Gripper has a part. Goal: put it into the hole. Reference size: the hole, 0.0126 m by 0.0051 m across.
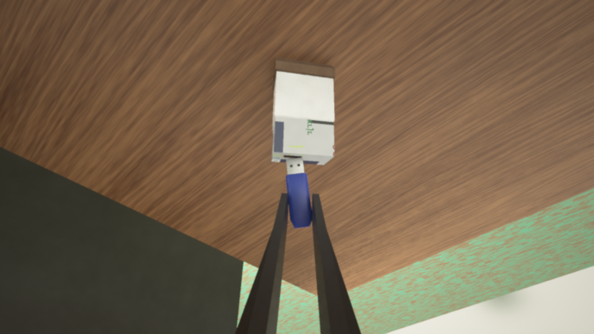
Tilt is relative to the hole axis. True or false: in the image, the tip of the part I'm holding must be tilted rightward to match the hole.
True
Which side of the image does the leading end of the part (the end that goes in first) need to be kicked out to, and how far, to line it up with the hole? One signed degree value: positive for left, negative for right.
-8°
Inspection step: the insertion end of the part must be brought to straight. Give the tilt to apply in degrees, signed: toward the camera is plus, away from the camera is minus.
5°
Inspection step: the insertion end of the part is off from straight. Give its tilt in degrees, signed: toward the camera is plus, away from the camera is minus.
-5°
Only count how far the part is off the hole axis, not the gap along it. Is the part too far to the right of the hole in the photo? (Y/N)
Y
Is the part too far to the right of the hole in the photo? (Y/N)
Y
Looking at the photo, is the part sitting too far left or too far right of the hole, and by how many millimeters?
Too far right, 1.2 mm
